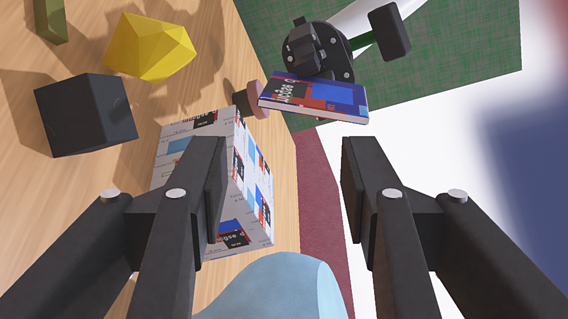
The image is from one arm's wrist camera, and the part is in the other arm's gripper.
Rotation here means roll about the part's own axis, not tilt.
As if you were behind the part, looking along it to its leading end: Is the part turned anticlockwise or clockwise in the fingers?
anticlockwise
